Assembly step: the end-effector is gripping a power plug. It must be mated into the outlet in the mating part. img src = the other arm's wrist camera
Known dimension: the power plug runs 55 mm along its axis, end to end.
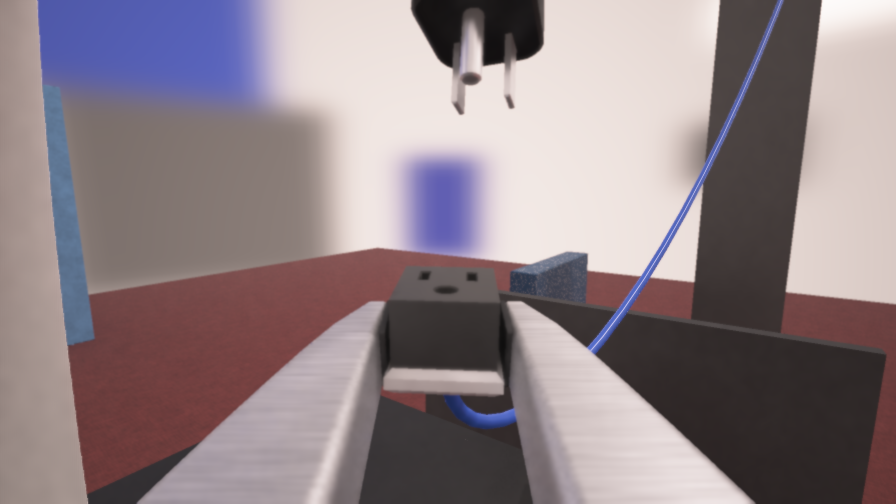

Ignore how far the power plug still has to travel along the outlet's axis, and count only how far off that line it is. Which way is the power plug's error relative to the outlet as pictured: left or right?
Right
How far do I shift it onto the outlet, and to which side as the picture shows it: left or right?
6.5 mm to the left
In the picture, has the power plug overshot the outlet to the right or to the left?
It has overshot to the right.
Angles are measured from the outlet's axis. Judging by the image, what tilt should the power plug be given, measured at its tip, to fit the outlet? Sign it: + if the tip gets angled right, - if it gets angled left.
2°
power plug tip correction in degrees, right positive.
2
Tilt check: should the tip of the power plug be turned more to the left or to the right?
right
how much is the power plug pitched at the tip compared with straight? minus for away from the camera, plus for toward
+24°
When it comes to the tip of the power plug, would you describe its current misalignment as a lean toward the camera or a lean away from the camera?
Toward
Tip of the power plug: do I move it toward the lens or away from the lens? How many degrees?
Away from the lens, 24°
